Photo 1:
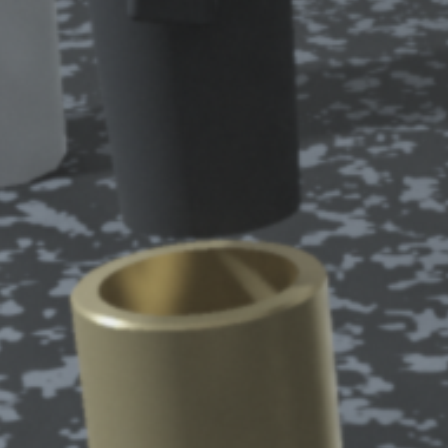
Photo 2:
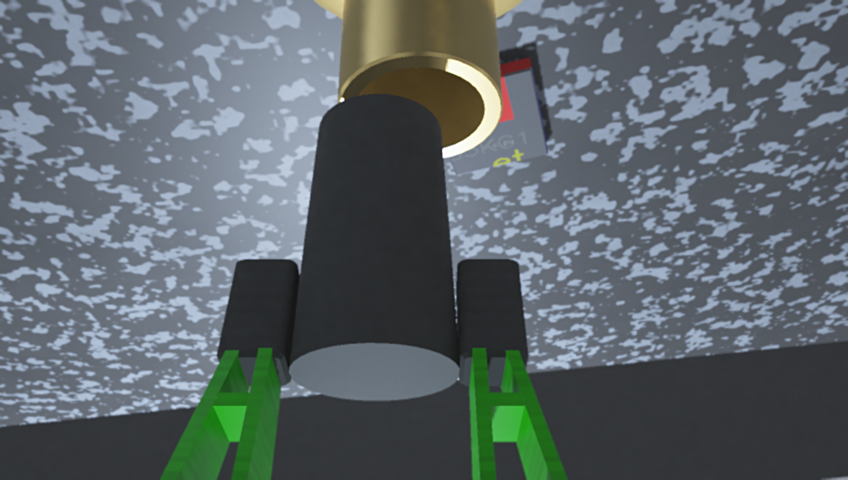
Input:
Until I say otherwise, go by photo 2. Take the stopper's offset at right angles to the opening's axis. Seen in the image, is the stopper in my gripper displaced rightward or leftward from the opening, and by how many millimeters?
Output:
Leftward, 5.9 mm
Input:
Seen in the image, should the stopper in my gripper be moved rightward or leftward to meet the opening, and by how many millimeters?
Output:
Rightward, 5.9 mm
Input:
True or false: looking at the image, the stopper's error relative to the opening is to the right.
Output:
False
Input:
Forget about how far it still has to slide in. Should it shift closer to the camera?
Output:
No
